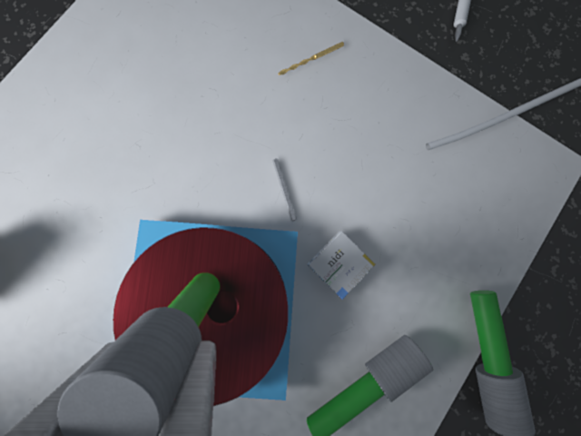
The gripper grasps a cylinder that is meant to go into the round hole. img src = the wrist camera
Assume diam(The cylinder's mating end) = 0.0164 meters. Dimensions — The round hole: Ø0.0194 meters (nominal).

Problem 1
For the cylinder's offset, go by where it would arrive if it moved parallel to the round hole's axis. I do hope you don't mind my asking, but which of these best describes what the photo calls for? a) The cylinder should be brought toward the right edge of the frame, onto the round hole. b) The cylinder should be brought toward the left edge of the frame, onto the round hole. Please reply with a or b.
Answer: a
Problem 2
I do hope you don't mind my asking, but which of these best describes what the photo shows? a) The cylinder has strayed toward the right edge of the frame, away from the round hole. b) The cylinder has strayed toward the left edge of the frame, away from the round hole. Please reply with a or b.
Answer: b
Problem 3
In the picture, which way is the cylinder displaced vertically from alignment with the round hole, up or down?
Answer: Up
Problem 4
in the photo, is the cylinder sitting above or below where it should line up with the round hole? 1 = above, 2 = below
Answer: 1
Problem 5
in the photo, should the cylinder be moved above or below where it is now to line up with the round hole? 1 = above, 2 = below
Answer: 2
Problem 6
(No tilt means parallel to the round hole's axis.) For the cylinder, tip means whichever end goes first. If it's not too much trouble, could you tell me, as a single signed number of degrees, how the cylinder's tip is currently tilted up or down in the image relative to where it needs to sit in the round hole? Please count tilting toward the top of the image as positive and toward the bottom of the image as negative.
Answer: +15°
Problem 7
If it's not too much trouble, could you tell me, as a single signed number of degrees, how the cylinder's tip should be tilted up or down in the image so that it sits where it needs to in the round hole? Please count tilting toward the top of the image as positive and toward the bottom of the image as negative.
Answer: -15°
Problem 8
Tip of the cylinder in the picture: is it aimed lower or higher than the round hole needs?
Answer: higher
